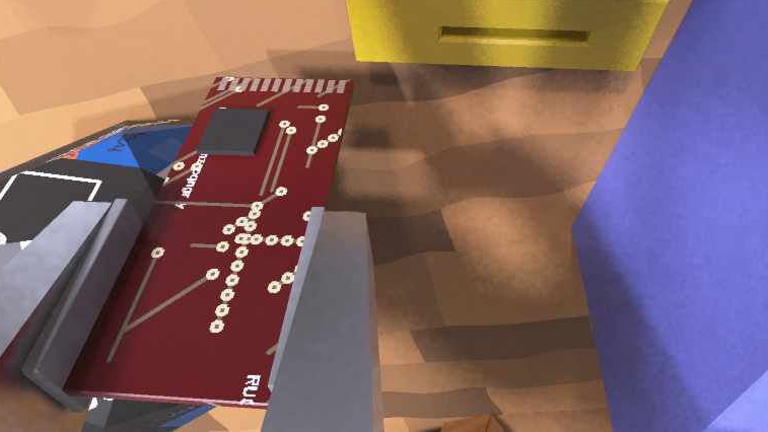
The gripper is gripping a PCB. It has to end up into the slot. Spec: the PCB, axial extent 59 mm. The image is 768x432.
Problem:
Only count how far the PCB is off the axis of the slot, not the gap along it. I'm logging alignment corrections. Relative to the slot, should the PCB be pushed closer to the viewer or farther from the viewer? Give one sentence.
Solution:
It should be pushed closer to the viewer.
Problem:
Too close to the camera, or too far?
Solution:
Too far.
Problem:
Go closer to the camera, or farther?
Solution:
Closer.
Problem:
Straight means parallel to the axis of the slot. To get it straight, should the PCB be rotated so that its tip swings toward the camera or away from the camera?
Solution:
Toward the camera
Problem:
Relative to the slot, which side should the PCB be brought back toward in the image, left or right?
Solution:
Right
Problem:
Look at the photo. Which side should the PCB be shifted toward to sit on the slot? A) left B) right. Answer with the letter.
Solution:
B
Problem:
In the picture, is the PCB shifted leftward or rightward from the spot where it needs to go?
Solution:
It's shifted leftward.
